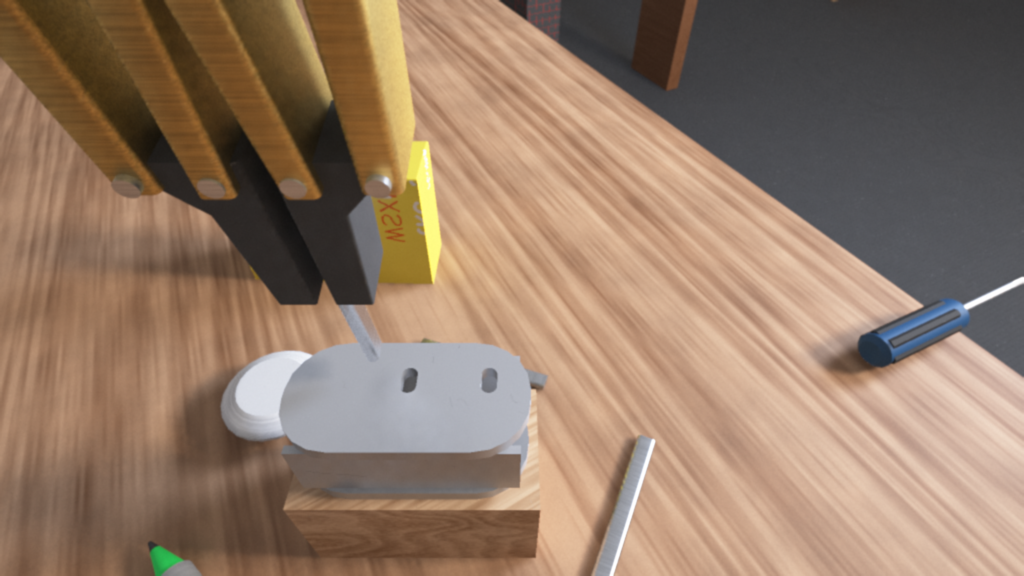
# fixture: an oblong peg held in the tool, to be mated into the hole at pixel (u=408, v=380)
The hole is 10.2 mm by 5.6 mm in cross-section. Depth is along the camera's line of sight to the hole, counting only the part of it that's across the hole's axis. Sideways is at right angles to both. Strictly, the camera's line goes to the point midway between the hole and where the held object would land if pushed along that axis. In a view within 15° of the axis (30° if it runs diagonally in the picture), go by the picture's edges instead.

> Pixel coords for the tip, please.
(374, 349)
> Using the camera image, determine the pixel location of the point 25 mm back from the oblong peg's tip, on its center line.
(355, 313)
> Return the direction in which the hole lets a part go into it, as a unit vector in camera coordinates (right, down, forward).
[0.00, 0.69, 0.72]
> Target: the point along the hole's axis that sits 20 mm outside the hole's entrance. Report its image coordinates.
(400, 344)
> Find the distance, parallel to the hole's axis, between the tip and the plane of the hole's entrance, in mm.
10.9 mm
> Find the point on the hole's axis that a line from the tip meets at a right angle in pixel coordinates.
(404, 361)
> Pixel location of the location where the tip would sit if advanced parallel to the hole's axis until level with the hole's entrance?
(379, 368)
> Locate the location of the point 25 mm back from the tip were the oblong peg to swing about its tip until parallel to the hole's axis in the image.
(358, 299)
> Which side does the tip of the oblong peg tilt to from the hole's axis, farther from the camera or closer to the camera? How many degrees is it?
Farther, 11 degrees
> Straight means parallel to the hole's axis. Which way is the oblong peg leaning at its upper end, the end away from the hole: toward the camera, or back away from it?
Toward the camera
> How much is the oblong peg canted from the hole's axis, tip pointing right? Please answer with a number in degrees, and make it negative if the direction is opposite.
4
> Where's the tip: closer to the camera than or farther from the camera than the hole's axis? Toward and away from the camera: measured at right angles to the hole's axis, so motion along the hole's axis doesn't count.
Farther
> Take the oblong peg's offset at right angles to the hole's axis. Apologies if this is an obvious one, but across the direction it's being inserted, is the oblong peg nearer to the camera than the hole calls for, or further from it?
further
